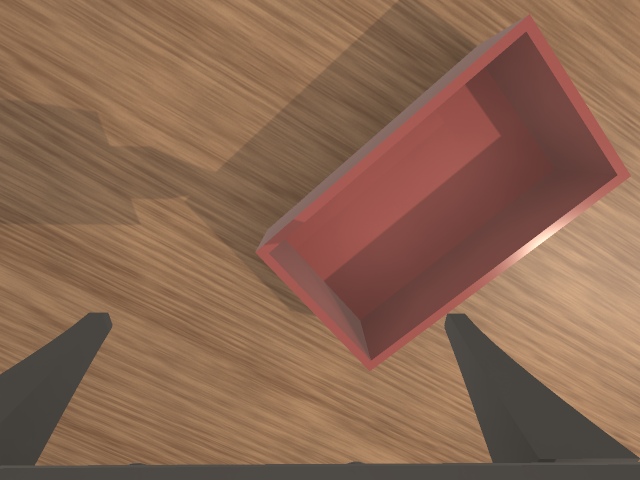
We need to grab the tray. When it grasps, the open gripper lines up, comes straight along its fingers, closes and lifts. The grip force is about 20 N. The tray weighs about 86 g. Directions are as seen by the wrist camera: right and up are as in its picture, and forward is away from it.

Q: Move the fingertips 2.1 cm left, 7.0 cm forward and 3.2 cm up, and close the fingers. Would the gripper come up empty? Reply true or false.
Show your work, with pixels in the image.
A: Open fingertips: (150, 222) and (355, 224)
Their height above the table: 1.1 cm
Way in: clear.
The fingers overlap it by 3.3 cm from their tips.
Width at the pads: 1.4 cm
Once gripped, the pads press on it about 20° from head-on.
Weight: about 86 g
Center of mass: (421, 204)
The pads can hold that.
Answer: false
